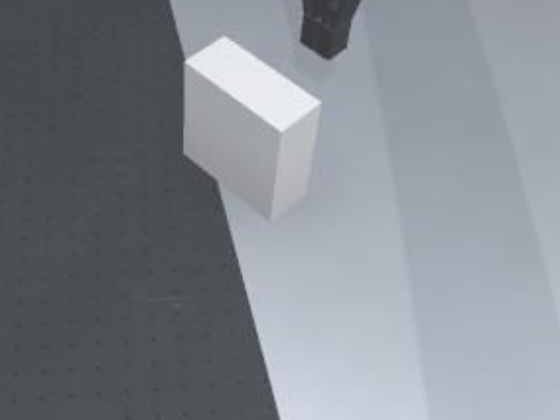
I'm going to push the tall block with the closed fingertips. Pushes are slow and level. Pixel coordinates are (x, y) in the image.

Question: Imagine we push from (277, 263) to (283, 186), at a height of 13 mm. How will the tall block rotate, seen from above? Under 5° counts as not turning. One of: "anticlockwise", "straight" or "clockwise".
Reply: anticlockwise
